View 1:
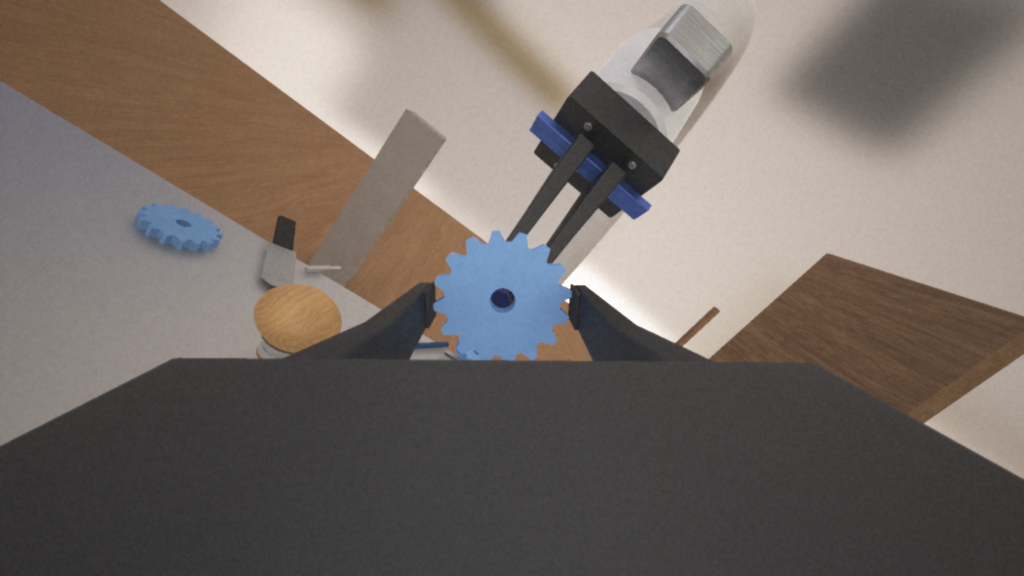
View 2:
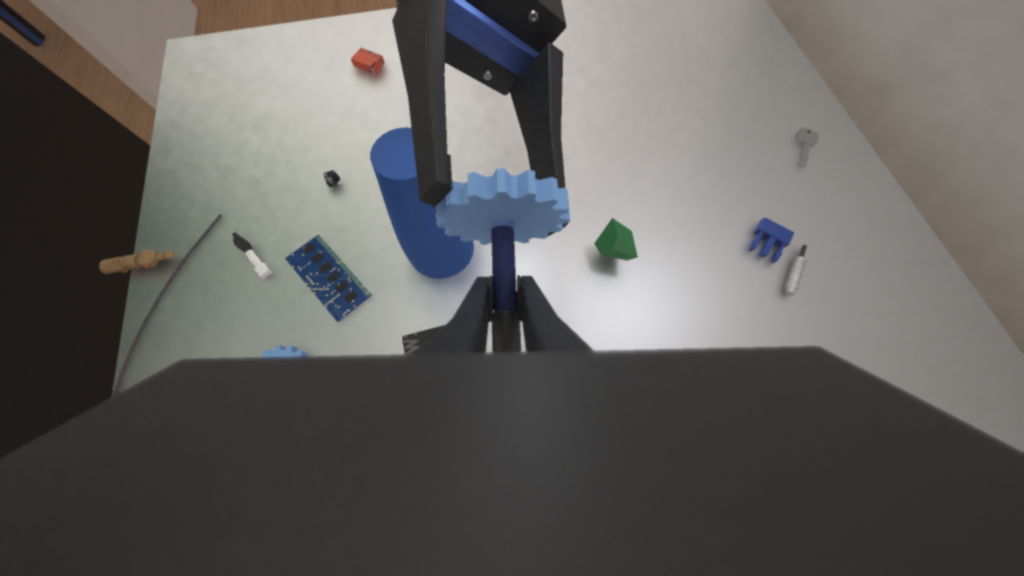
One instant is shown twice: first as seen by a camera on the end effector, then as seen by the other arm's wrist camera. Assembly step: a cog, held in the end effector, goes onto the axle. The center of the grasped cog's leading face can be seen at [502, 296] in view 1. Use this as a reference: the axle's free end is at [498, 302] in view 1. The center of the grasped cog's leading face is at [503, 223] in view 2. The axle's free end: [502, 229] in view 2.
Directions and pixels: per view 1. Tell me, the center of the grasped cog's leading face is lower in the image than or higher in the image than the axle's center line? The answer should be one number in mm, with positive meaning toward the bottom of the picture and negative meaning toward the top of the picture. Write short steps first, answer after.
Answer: Leading end at [502, 296], axle at [498, 302]
Gap along the axis ≈ 1.4 mm
Pushed straight on, it lands at [502, 295]
Its miss has a component of 7.0 px toward the top of the picture
Scale that way ≈ 2.22 px/mm
Offset = 7.0 / 2.22 = 3.2 mm
Answer: -3.2
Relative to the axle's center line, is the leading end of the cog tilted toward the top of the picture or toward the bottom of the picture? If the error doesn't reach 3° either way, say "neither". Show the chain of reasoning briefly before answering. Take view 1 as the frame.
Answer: Leading end at [502, 296]
10 mm back along its center line: [502, 301]
If it were straight, that would be at [502, 301]
The difference has a component of 0.0 px toward the top of the picture
At about 2.39 px/mm, that's 0.0 / 2.39 = 0.0 mm
Its rear end leans asin(0.0 / 10) = 0° that way
Answer: neither
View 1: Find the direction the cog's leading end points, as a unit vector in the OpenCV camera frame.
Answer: [-0.02, -0.17, 0.99]
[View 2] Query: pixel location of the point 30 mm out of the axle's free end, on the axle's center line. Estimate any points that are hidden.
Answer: [500, 168]
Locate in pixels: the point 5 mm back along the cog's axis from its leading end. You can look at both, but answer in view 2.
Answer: [503, 212]
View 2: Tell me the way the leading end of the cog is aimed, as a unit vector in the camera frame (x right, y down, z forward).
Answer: [0.04, 0.98, -0.21]
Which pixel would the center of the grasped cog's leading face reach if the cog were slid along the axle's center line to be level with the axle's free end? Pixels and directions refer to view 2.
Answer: [503, 226]
